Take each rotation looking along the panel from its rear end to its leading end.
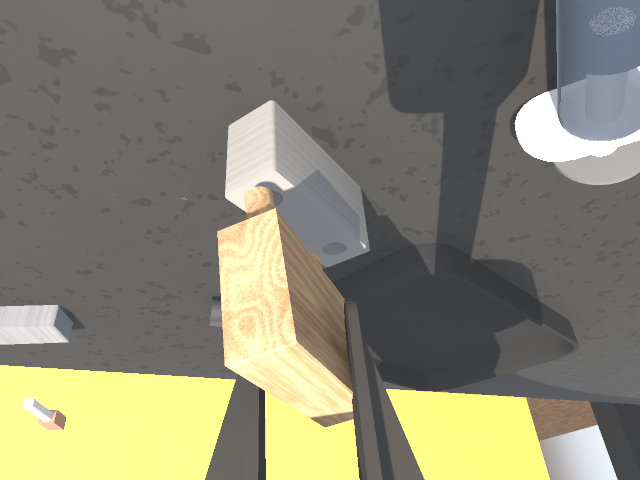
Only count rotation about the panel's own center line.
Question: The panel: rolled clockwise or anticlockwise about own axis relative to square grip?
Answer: Anticlockwise

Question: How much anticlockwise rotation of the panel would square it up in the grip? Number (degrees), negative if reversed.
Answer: -21
